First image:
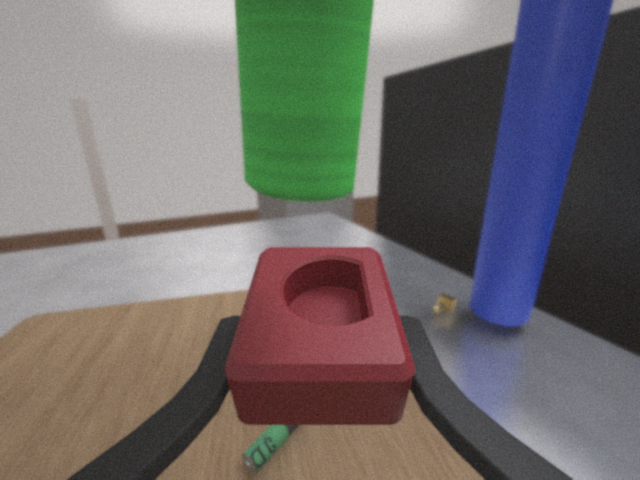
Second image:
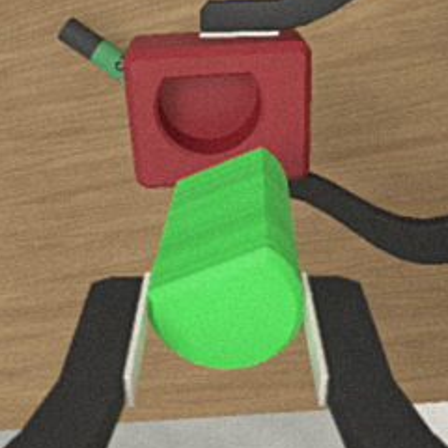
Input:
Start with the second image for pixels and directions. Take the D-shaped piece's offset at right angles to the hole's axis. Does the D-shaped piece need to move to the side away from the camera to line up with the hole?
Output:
No
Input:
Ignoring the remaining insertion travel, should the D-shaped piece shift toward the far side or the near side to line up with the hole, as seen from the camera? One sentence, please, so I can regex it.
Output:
It should shift toward the near side.
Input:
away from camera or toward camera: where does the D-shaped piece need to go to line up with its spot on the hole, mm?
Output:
toward camera, 6.4 mm
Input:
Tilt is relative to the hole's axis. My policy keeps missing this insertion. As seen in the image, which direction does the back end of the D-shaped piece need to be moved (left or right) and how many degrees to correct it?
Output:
Right, 5 degrees
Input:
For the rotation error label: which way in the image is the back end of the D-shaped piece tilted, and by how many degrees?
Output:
Left, 5°
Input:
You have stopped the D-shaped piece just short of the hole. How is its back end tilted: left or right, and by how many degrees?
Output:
Left, 5°
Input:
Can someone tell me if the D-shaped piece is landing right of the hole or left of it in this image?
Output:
It's landing right of it.
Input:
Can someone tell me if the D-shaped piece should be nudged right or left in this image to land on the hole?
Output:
It should be nudged left.
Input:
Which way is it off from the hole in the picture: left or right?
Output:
Right
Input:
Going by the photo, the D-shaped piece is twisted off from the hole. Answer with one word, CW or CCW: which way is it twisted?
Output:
CCW
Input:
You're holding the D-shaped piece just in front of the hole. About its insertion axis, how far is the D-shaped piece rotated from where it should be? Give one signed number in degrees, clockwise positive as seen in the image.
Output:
-22°
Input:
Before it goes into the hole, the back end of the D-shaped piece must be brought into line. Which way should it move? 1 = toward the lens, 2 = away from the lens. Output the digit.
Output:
2
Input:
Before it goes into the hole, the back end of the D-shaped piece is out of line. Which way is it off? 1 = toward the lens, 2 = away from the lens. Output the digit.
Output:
1
